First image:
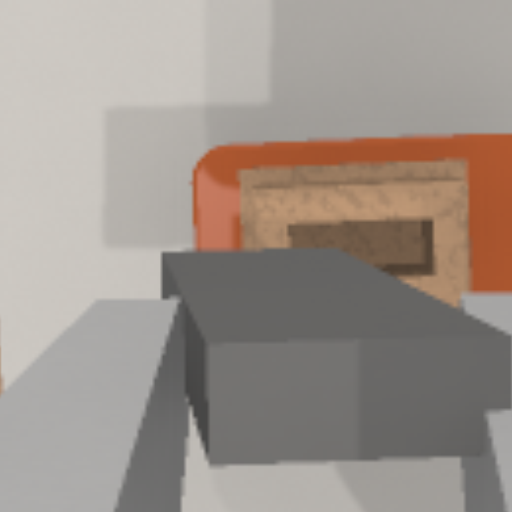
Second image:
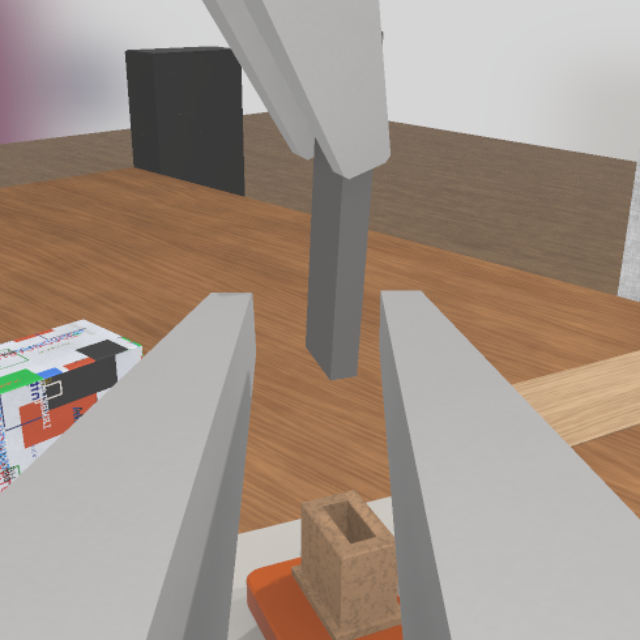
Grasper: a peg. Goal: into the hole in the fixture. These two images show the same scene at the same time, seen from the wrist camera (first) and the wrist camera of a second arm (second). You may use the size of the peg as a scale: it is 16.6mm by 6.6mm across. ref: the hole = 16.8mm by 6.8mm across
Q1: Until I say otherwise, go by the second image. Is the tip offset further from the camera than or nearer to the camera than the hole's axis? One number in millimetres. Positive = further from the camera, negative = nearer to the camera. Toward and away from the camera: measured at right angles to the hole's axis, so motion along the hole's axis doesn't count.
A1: +11
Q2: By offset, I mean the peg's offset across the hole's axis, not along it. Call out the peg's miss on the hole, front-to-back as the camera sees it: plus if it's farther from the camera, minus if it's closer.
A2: +11 mm
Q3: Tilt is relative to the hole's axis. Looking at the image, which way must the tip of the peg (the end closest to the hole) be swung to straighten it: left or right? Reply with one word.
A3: right
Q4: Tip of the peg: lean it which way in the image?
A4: Right
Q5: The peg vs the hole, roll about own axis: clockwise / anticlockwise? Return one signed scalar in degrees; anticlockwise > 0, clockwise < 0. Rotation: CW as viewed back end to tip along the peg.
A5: -2
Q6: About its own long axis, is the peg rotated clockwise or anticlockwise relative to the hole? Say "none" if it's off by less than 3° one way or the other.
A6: none
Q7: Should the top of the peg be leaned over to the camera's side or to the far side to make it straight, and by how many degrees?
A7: To the far side, 6 degrees.
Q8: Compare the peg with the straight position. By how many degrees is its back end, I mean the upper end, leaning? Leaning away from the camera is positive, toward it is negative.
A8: -6°
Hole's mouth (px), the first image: (361, 250)
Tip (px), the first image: (248, 284)
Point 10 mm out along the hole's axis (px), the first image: (364, 256)
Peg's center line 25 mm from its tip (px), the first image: (273, 309)
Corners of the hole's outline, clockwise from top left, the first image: (287, 223), (432, 217), (435, 276), (290, 282)
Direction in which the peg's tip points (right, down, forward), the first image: [-0.19, -0.14, 0.97]
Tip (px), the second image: (330, 361)
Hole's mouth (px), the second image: (348, 521)
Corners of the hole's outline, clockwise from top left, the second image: (322, 506), (347, 500), (376, 536), (350, 543)
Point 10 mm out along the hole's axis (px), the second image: (349, 486)
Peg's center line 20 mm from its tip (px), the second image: (335, 284)
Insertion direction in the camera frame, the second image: [-0.03, 0.92, 0.39]
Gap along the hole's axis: 38 mm
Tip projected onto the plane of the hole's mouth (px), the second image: (328, 496)
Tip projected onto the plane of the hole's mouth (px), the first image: (257, 255)
